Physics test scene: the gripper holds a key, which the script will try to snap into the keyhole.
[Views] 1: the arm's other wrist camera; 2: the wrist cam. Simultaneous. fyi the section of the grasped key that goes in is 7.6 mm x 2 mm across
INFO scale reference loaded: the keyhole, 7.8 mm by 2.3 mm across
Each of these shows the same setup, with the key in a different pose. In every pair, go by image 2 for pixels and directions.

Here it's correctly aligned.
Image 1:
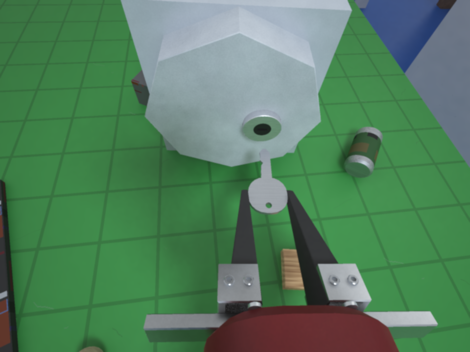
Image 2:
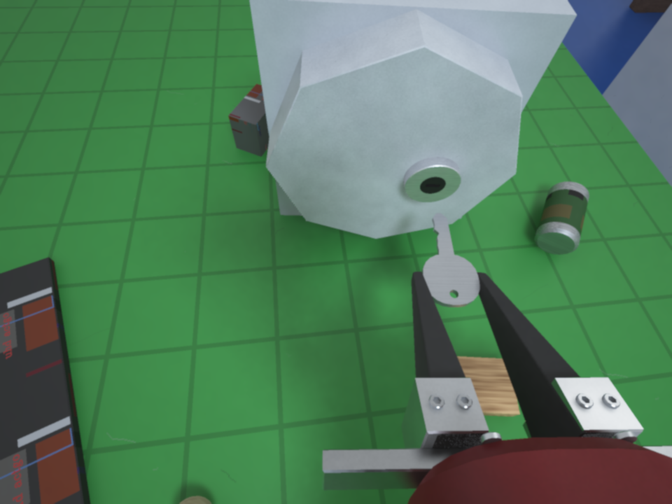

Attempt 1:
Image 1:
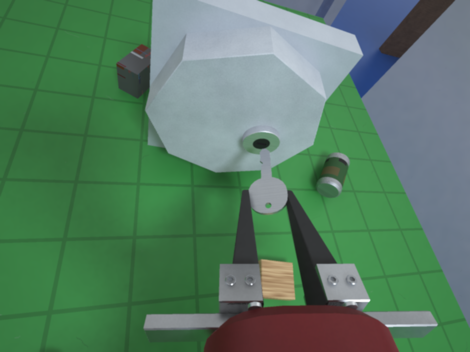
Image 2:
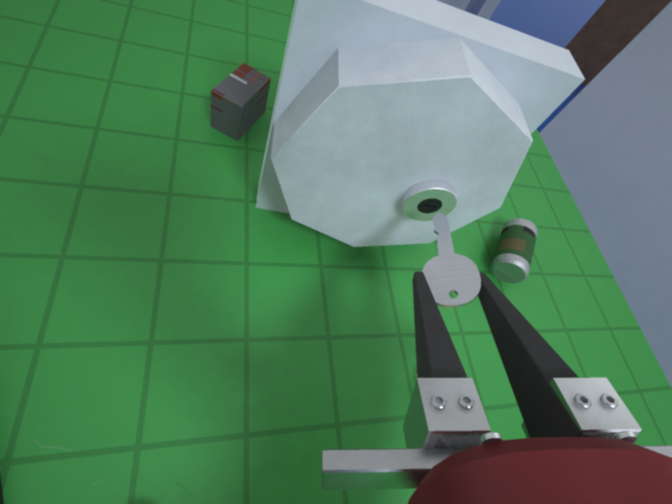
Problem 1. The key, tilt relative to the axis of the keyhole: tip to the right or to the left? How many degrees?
0°
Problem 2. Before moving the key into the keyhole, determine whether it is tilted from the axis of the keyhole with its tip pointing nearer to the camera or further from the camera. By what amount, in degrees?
0°
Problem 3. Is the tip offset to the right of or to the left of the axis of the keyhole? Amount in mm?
3.8 mm right
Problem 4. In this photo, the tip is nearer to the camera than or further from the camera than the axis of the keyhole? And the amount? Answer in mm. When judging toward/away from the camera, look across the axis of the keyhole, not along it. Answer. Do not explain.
10.2 mm nearer
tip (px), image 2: [438, 214]
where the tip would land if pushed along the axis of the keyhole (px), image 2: [434, 193]
